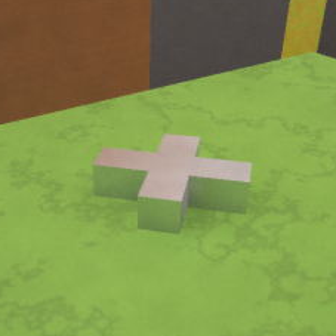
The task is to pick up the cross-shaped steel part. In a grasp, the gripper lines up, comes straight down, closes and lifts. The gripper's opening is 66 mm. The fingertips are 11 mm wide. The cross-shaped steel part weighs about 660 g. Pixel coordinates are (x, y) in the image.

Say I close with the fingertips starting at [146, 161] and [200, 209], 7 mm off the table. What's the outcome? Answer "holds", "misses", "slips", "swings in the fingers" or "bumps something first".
holds
